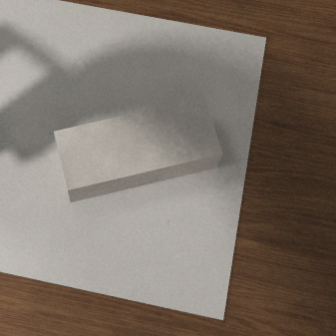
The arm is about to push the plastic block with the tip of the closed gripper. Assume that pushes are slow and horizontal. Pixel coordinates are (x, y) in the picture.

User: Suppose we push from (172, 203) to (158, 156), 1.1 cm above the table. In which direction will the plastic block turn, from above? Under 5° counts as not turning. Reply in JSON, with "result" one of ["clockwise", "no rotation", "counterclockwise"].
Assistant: {"result": "counterclockwise"}
